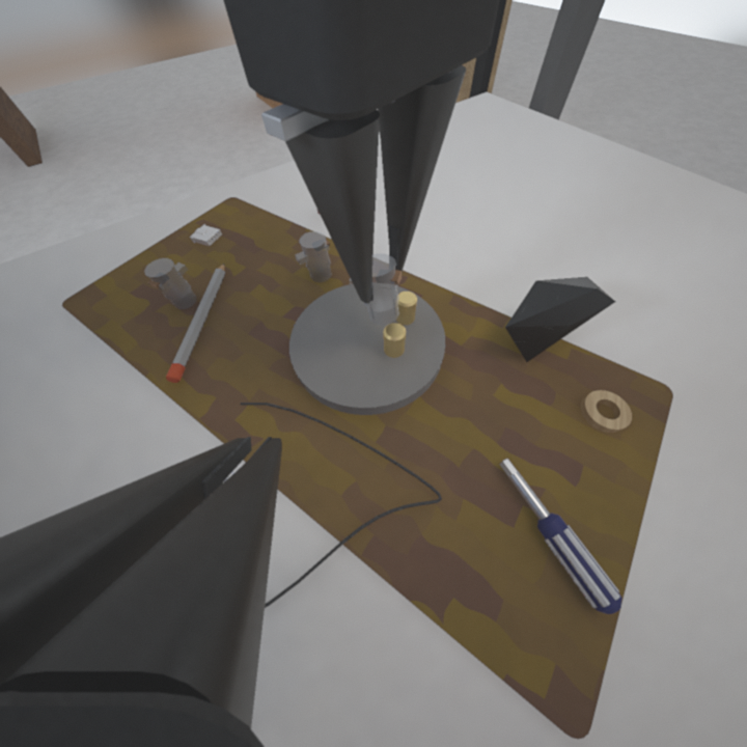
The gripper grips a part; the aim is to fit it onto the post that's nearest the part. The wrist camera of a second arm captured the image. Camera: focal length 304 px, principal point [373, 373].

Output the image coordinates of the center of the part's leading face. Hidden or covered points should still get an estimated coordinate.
[384, 315]
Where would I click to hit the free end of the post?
[394, 330]
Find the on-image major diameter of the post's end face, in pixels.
18
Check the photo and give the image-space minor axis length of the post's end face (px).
14
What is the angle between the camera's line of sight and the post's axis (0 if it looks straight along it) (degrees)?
39
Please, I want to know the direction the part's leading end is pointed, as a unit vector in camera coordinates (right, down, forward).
[0.15, 0.60, 0.78]
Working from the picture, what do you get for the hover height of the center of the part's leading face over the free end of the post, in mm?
7.6
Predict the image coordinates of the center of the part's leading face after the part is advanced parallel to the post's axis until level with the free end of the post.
[384, 321]
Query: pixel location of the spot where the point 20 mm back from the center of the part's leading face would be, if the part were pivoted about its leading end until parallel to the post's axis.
[383, 295]
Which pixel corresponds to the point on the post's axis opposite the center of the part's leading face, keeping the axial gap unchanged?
[394, 323]
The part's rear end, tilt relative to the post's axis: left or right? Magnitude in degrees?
6° left
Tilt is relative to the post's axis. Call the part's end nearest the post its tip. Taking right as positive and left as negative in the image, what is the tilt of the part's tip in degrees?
6°
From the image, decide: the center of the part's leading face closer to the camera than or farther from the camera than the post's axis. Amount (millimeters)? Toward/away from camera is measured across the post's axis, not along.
8.5 mm farther
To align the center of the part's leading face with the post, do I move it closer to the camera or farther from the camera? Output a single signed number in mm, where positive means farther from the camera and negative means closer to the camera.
-8.5
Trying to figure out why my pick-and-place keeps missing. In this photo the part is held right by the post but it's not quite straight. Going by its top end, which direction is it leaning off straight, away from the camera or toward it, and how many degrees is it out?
Away from the camera, 6°
